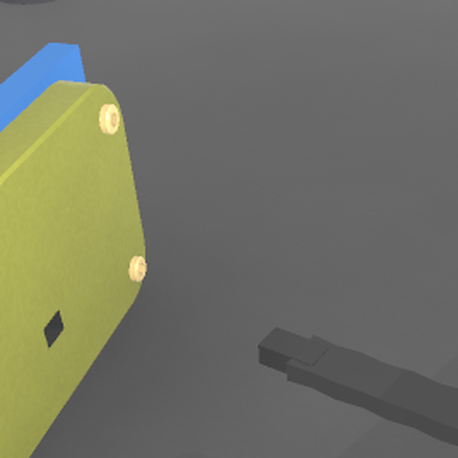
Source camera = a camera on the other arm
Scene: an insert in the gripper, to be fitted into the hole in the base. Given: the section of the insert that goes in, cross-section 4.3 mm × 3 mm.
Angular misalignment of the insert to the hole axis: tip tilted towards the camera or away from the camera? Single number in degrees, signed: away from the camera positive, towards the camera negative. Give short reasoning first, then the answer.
If it were straight, the insert would be seen about 75° from end-on
It's seen about 64° from end-on
Its tail end leans 75 - 64 = 11° towards the camera, so its tip points away from the camera
Answer: 11
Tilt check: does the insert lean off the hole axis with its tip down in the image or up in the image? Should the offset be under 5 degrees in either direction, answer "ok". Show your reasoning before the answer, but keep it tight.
Tip at (267, 344)
20 mm back along its center line: (406, 397)
If it were straight, that would be at (420, 369)
The difference has a component of 30.0 px down in the image
At about 8.13 px/mm, that's 30.0 / 8.13 = 3.7 mm
Its tail end leans asin(3.7 / 20) = 11° that way, so its tip points up in the image
Answer: up
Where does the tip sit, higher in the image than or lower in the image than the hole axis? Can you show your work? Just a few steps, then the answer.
Tip at (267, 344), hole at (53, 329)
Gap along the axis ≈ 31.9 mm
Pushed straight in, it lands at (45, 309)
Its miss has a component of 18.0 px up in the image
Scale that way ≈ 7.22 px/mm
Offset = 18.0 / 7.22 = 2.5 mm
Answer: higher
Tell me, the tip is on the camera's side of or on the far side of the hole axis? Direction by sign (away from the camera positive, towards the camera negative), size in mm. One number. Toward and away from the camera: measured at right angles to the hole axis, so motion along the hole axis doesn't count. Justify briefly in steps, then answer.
Tip at (267, 344), hole at (53, 329)
Gap along the axis ≈ 31.9 mm
Pushed straight in, it lands at (45, 309)
Its miss has a component of 11.5 px towards the camera
Scale that way ≈ 3.59 px/mm
Offset = 11.5 / 3.59 = 3.2 mm
Answer: -3.2
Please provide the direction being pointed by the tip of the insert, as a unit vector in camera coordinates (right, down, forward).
[-0.86, -0.35, 0.37]
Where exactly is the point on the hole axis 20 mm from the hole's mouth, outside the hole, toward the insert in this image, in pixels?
(186, 350)
